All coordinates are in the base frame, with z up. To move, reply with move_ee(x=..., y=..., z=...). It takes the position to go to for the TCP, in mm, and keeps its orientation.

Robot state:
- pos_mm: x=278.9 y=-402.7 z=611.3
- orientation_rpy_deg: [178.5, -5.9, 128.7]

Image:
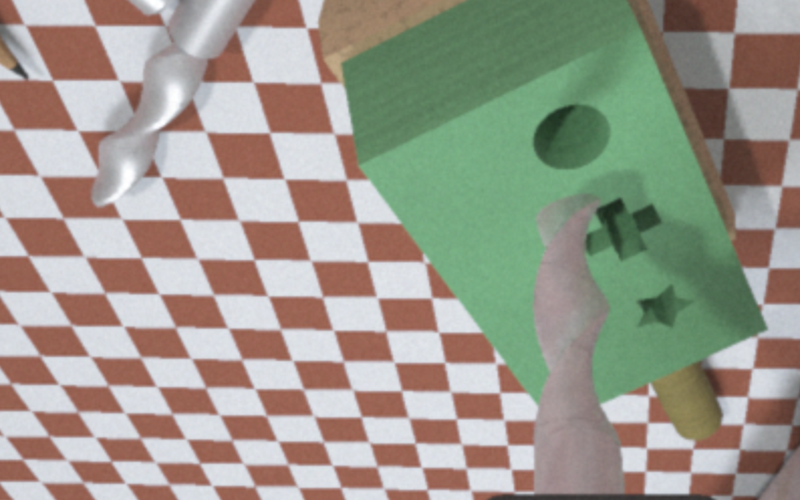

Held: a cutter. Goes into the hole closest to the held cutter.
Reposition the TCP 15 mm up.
move_ee(x=278.9, y=-402.7, z=626.3)
